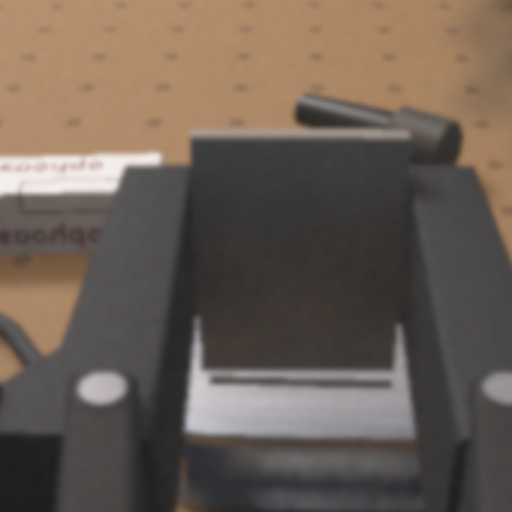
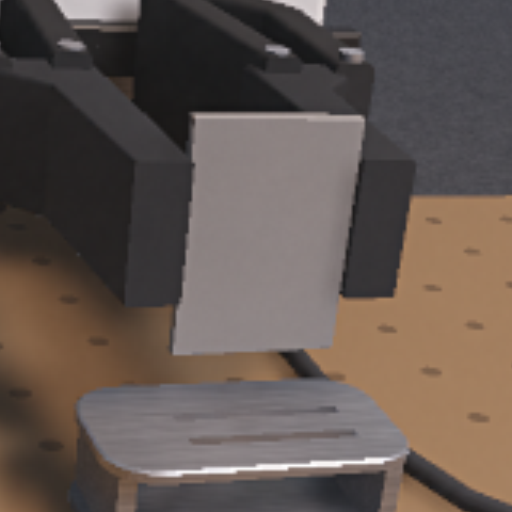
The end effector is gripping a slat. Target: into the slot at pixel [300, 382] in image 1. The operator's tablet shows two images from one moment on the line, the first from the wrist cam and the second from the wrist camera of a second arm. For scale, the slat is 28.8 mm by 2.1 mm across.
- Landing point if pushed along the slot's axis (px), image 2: (245, 396)
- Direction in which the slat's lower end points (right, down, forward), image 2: [-0.13, 0.84, 0.52]
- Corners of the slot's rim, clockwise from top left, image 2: (171, 414), (334, 406), (340, 413), (175, 420)
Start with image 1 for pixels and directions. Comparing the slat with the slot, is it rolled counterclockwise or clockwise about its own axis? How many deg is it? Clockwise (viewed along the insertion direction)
2.1 degrees counterclockwise
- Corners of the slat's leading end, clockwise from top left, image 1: (202, 363), (393, 363), (394, 372), (201, 372)
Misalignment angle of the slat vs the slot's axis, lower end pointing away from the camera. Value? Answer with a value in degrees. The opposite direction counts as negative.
0.0
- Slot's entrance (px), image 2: (257, 413)
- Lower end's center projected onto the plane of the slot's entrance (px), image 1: (297, 410)
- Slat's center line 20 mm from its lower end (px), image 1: (299, 257)
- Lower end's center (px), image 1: (297, 368)
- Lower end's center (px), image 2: (251, 349)
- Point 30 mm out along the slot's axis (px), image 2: (278, 242)
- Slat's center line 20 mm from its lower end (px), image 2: (265, 235)
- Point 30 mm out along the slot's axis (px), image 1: (302, 223)
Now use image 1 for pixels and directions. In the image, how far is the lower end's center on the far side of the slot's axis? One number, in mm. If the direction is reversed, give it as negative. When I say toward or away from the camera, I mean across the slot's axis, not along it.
-6.7
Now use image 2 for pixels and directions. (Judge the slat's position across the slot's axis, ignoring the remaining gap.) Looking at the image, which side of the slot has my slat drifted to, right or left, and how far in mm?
Left, 2.3 mm
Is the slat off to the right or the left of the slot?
It's off to the left.
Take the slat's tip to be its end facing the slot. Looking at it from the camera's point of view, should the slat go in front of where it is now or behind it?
front
